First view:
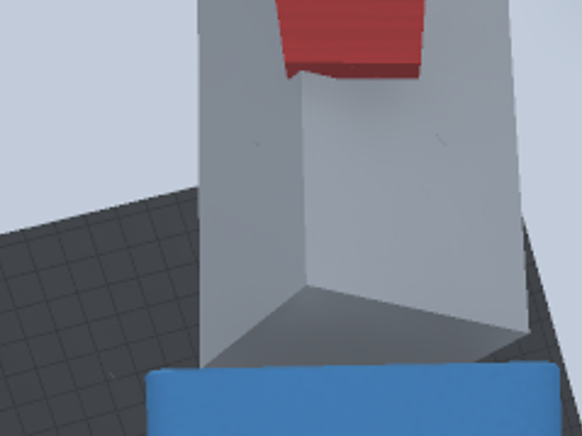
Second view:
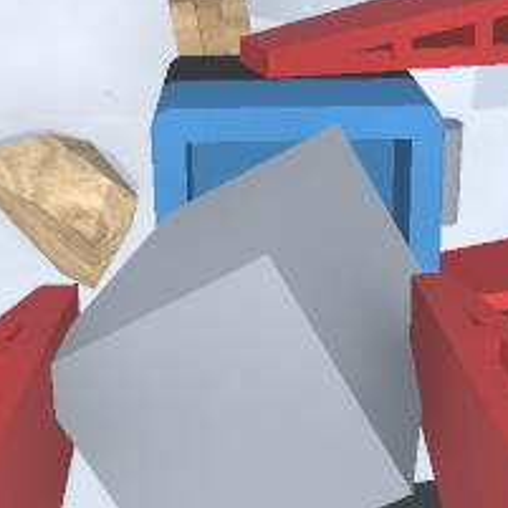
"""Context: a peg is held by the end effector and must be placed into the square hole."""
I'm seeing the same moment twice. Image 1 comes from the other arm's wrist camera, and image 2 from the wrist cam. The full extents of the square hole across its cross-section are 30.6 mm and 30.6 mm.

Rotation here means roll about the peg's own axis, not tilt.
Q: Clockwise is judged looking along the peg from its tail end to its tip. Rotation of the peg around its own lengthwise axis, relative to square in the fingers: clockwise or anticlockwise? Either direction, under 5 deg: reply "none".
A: anticlockwise
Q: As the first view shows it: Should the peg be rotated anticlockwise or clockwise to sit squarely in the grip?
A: anticlockwise
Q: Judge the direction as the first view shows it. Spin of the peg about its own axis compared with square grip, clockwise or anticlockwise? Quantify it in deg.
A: clockwise, 30 deg
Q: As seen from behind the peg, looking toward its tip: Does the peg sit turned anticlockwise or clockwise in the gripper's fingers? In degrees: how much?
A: anticlockwise, 30 deg
